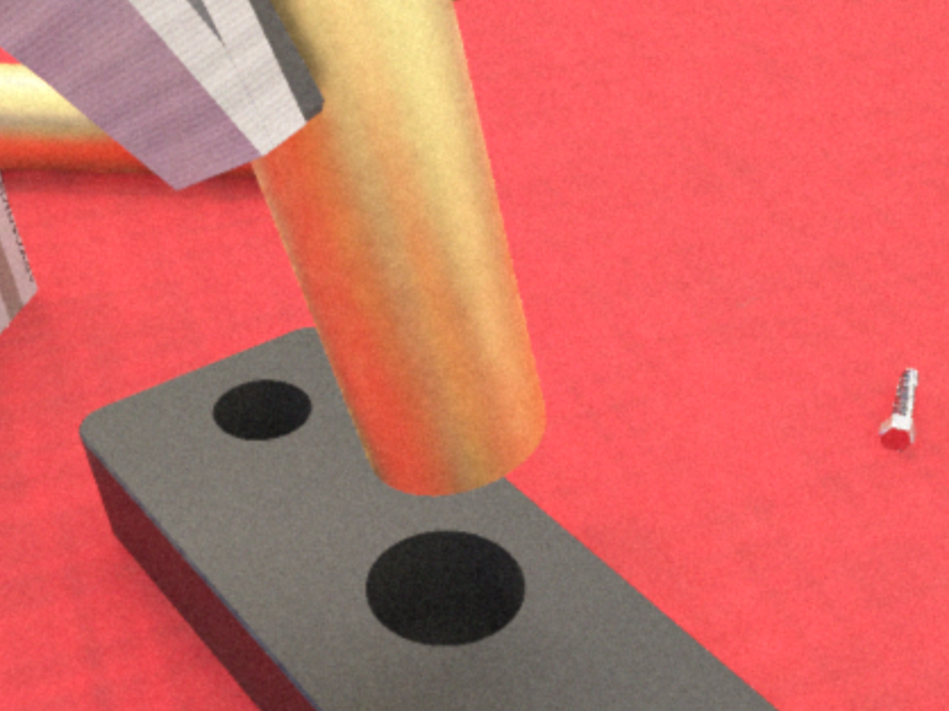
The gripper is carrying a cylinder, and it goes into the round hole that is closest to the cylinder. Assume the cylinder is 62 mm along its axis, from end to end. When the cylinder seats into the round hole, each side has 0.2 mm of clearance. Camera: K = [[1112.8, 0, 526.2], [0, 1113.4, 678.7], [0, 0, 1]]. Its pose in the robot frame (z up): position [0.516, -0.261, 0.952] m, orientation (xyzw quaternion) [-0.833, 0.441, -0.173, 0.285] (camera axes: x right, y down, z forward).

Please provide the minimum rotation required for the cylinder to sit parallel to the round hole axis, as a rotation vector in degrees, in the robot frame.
[12, 7, 0]

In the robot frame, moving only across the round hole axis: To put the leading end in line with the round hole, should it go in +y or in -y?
+y

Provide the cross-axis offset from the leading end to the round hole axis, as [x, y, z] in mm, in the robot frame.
[0.5, 2.2, 0.0]

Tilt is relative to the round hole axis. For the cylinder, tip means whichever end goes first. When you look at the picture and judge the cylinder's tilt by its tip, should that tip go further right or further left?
The tip should go further left.

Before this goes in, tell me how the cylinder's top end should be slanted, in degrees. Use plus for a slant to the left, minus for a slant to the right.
-13.4°

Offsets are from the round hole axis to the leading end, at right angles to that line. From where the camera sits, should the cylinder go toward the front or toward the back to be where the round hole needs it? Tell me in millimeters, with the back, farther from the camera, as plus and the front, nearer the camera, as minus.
+1.7 mm

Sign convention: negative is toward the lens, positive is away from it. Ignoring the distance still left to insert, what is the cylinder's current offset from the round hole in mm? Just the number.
-1.7

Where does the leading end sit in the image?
(456, 433)

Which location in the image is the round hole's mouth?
(445, 585)

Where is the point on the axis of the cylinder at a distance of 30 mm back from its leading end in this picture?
(359, 120)

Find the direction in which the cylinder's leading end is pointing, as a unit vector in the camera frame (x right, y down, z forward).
[0.20, 0.62, 0.76]

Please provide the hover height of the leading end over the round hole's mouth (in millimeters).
23.0 mm

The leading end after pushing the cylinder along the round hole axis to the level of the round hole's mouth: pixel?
(458, 596)
